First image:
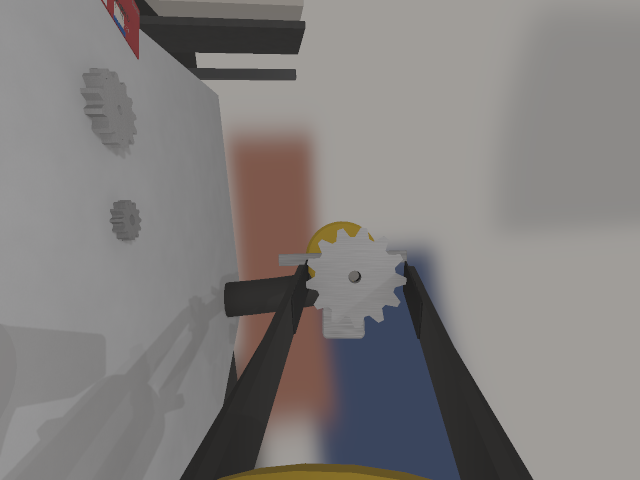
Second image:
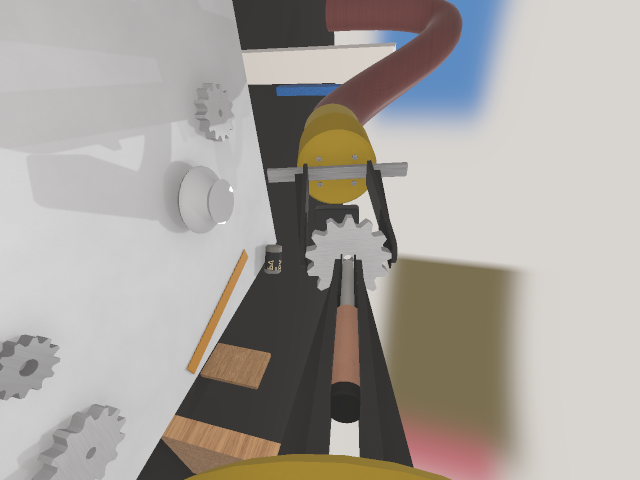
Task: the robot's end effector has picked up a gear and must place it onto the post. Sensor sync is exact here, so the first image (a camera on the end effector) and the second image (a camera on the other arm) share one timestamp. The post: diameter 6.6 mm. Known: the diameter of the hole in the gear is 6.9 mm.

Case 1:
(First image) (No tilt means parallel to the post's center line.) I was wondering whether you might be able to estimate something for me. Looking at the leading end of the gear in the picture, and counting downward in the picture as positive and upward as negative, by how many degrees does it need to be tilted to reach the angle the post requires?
-4°
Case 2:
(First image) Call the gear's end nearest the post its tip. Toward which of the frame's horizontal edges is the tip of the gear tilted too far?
Toward the bottom edge
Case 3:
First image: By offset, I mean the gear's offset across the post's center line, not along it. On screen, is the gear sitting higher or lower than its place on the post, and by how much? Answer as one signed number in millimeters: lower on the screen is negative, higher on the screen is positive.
+1.4 mm
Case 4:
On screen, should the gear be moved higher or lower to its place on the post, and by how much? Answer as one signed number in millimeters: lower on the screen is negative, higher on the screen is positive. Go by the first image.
-1.4 mm
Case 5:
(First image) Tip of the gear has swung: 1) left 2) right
2
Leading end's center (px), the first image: (354, 275)
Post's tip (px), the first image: (353, 275)
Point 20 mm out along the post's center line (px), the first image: (356, 280)
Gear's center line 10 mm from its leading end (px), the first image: (354, 276)
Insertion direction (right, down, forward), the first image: [0.02, -0.02, 1.00]
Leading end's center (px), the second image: (348, 260)
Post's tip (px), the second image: (348, 264)
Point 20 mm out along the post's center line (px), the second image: (348, 251)
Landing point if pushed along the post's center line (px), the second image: (348, 266)
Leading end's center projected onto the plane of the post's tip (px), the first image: (353, 273)
